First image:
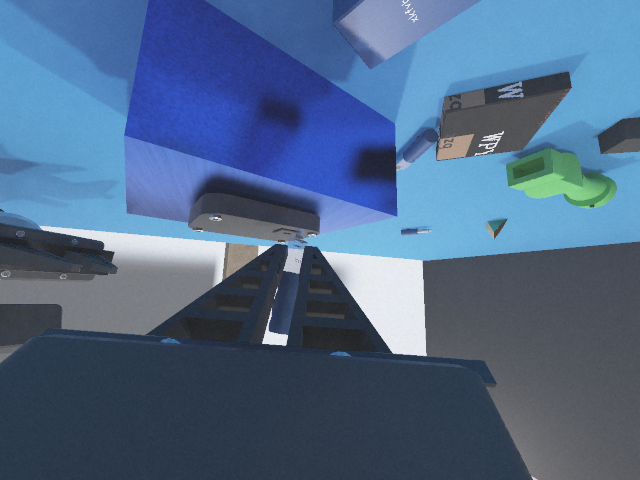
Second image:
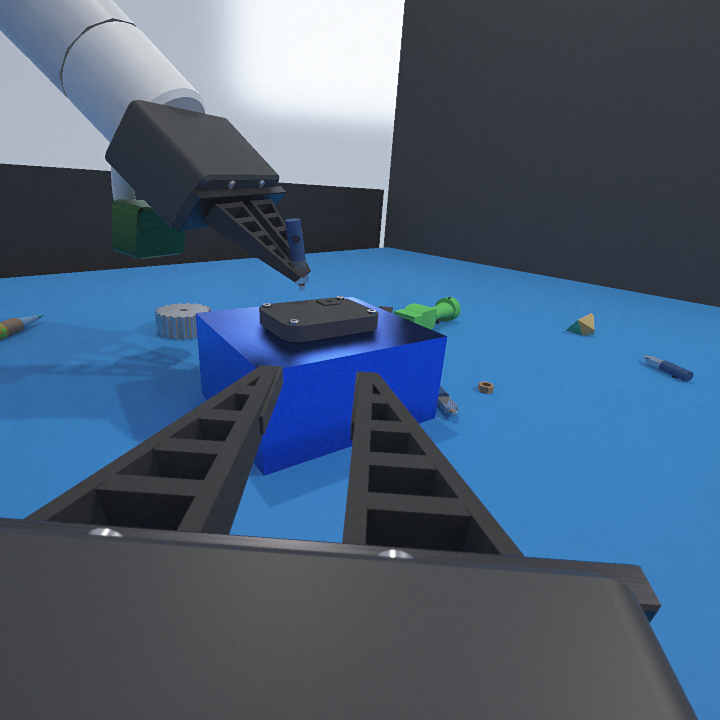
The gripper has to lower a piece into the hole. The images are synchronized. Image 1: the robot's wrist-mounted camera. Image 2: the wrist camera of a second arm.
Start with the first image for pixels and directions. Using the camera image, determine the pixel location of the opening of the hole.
[287, 233]

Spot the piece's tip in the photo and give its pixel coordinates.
[301, 229]

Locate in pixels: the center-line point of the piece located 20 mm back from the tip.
[291, 273]

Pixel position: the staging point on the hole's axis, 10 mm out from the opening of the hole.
[286, 252]

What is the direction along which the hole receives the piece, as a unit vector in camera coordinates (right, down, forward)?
[0.03, -0.98, 0.17]

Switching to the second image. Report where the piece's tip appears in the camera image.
[302, 290]

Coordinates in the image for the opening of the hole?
[328, 301]

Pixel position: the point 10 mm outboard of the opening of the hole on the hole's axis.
[329, 285]

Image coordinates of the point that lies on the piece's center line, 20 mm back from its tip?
[298, 259]

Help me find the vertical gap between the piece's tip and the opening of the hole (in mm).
2.2

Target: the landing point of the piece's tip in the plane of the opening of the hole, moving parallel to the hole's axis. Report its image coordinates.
[302, 293]

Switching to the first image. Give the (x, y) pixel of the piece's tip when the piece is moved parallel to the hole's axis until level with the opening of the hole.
[301, 224]

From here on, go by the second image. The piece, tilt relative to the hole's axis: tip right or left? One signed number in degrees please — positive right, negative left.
8.4

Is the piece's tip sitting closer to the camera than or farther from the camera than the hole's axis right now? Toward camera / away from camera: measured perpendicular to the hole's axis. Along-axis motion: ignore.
Farther

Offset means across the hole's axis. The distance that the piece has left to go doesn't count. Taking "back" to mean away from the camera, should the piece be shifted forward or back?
forward

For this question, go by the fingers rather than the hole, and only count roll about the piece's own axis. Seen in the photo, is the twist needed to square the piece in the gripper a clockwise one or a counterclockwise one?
It's a clockwise twist.

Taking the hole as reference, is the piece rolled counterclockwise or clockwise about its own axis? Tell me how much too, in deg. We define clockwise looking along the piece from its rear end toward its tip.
Hard to tell from this view: somewhere between 33.0 deg clockwise and 1.0 deg counterclockwise. A closer look or another angle would help.

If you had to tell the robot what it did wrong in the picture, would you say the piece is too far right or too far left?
I'd say it's too far left.

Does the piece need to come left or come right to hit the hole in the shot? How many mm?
Right, 16.4 mm

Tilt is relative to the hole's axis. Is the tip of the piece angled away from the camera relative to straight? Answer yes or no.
yes

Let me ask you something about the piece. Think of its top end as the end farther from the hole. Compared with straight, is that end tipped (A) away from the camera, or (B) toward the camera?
B

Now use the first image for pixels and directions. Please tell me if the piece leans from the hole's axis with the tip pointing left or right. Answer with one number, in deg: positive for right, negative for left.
9.1

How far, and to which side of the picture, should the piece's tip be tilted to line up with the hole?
9.1° to the left

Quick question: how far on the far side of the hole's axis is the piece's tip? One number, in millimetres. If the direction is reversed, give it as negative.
-22.6
